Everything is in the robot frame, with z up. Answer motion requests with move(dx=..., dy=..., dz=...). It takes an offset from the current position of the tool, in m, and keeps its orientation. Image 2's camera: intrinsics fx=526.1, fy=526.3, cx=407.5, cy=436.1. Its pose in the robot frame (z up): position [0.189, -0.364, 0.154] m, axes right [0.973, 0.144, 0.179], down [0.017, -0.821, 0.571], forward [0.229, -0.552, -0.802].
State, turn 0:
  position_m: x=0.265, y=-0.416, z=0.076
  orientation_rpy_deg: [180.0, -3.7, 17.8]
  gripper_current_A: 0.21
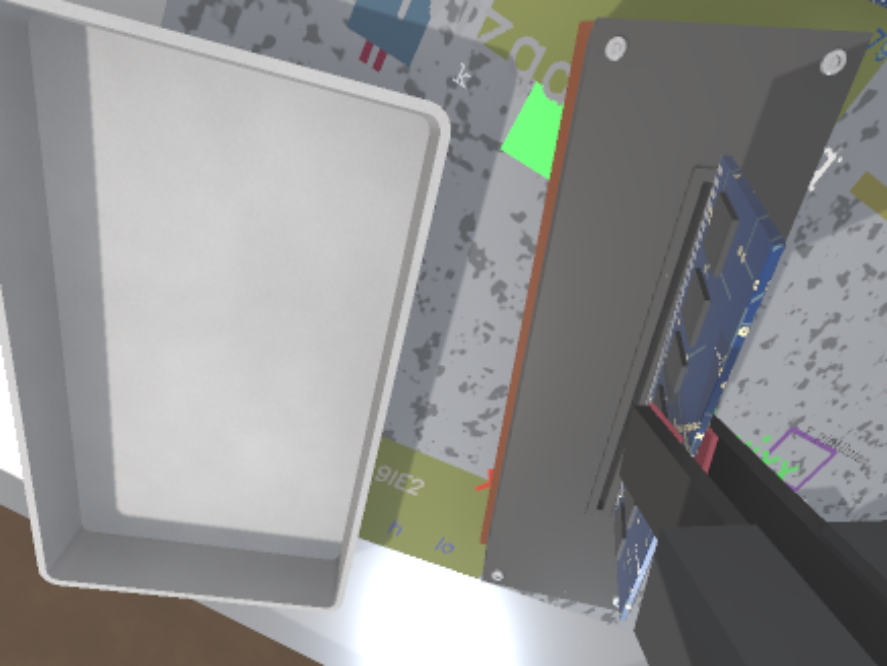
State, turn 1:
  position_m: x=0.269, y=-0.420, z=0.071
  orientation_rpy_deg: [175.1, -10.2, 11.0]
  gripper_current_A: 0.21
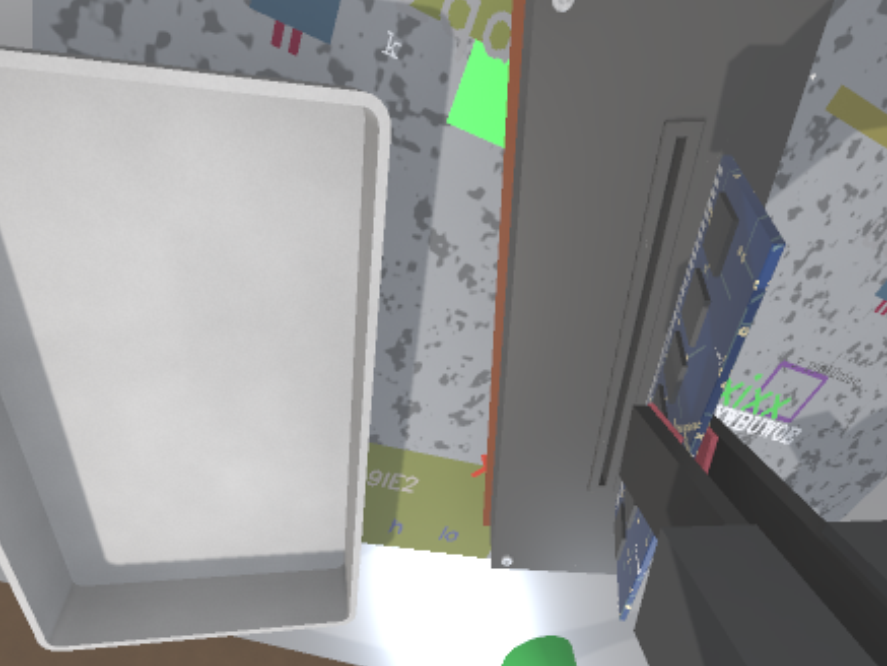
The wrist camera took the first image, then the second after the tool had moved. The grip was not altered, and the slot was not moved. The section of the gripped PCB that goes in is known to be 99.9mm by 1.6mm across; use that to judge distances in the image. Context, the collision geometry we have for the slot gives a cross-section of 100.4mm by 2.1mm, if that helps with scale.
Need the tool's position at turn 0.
x=0.265, y=-0.416, z=0.076

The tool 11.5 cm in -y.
move(dx=0.000, dy=-0.115, dz=0.000)
